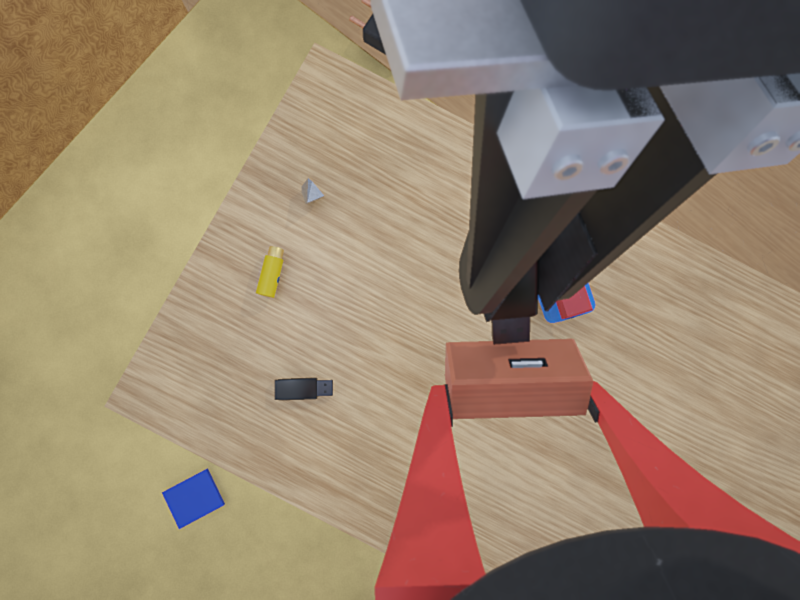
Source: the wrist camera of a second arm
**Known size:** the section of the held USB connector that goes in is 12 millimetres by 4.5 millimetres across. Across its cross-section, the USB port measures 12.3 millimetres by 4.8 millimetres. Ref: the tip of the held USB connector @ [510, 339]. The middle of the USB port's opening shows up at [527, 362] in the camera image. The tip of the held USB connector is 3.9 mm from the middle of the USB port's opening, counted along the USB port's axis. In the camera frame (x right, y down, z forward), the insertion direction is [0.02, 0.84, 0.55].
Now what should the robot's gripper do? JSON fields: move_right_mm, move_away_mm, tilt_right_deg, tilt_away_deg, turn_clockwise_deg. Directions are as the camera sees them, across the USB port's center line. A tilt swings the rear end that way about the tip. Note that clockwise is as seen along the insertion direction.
{"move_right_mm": 6.4, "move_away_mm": -6.1, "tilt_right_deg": 5, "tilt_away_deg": 5, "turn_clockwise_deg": -2}

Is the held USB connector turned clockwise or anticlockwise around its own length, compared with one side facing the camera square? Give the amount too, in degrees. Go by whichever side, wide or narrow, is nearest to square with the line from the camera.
8 degrees anticlockwise

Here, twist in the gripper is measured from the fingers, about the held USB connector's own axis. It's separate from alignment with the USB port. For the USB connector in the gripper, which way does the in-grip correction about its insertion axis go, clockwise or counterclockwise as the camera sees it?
counterclockwise

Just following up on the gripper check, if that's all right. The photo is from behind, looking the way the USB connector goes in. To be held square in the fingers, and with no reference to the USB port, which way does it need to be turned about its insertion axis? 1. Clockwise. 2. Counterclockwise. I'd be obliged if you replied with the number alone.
2
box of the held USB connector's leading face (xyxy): [491, 333, 530, 345]
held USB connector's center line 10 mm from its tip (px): [510, 315]
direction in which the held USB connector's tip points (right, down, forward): [0.13, 0.79, 0.60]
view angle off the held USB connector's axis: 48 degrees
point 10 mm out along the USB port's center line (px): [531, 337]
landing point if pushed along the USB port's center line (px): [509, 348]
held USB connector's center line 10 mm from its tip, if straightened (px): [513, 314]
